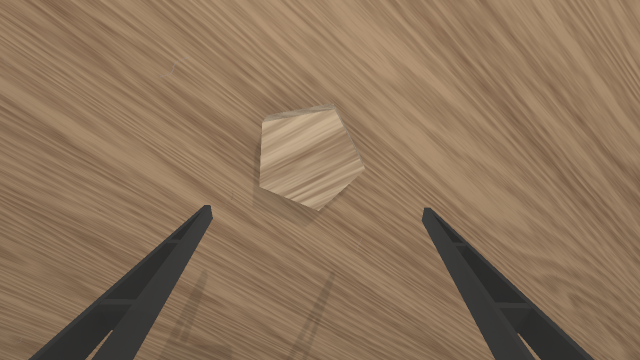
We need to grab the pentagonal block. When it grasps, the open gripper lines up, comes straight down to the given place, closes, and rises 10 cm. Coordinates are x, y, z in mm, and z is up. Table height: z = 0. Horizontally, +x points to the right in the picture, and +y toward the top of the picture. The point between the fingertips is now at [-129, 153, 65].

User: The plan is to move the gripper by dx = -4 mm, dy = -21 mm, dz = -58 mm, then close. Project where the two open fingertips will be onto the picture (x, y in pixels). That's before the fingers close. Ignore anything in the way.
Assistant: [240, 191] and [382, 193]

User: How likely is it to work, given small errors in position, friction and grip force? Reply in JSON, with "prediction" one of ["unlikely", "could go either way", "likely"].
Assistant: {"prediction": "unlikely"}

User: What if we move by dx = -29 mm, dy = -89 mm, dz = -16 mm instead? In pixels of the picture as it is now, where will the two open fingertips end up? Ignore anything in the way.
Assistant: [197, 318] and [345, 319]
